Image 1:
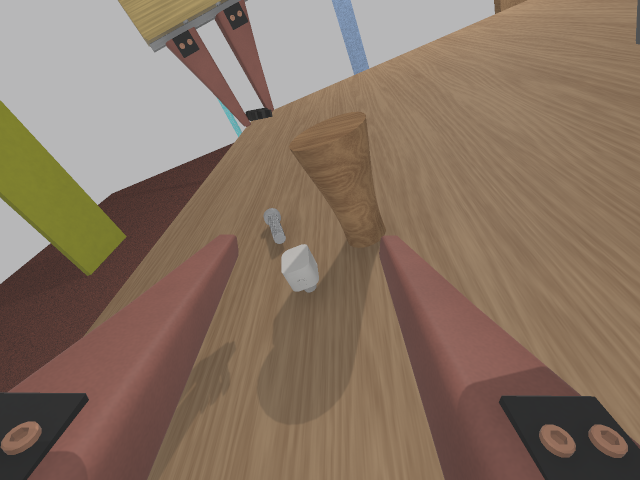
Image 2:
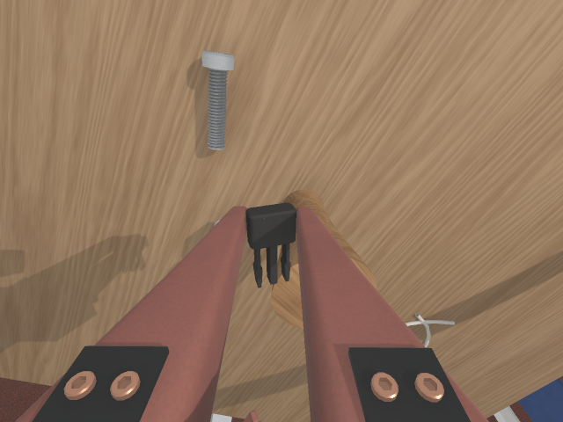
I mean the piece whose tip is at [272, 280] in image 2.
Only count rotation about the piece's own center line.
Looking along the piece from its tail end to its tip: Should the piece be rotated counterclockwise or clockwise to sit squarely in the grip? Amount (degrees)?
clockwise, 19 degrees
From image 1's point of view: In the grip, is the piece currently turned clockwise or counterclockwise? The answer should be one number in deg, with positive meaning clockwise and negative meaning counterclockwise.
+19
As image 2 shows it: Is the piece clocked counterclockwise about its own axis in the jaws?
yes
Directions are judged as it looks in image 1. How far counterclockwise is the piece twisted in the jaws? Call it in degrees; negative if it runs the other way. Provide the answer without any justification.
-19
